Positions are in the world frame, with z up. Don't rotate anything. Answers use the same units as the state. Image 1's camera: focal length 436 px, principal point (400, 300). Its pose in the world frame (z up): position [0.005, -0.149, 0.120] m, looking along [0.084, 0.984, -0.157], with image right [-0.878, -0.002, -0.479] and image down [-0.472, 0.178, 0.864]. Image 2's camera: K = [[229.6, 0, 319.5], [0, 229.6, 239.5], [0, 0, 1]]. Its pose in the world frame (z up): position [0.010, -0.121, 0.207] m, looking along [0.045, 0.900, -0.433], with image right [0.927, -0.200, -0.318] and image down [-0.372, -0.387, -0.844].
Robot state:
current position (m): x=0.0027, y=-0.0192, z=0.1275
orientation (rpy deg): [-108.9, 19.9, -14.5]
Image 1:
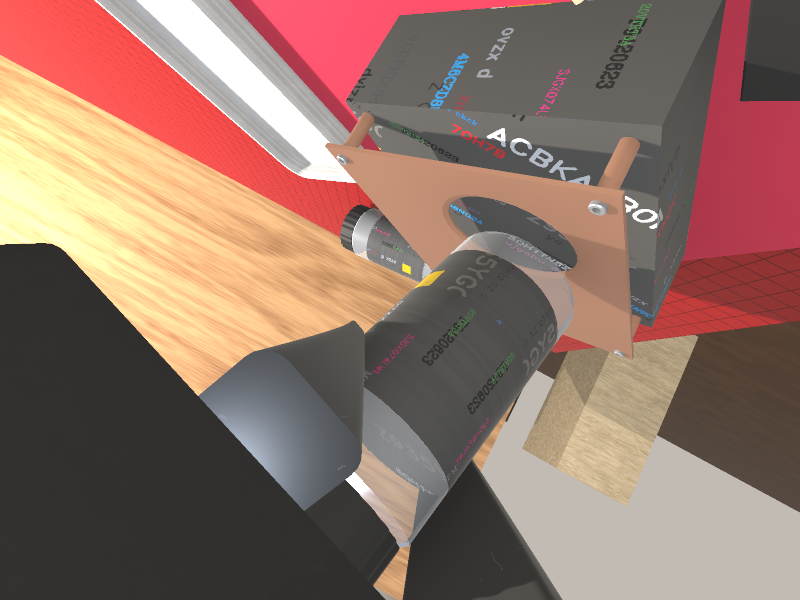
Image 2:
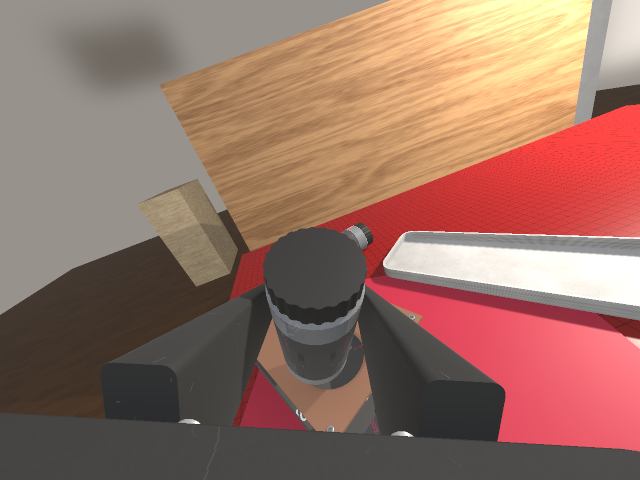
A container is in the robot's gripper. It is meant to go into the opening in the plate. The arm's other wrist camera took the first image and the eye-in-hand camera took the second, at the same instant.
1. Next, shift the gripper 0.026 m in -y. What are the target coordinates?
x=0.0027, y=-0.0452, z=0.1275

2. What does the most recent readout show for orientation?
[-108.9, 19.9, -14.5]

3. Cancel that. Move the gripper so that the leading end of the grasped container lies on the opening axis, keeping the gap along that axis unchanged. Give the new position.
x=0.0107, y=-0.0172, z=0.1275
